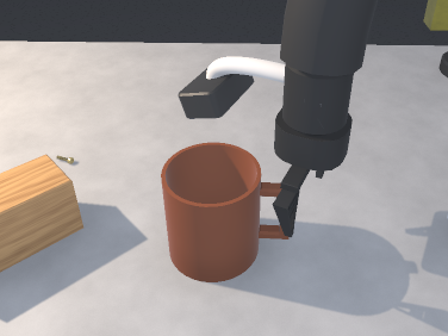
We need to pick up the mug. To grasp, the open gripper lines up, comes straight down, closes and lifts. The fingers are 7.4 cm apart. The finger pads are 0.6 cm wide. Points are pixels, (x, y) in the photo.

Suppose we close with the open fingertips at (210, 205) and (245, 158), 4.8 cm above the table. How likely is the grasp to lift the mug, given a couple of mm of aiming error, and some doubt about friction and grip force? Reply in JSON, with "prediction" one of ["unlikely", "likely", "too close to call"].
{"prediction": "likely"}
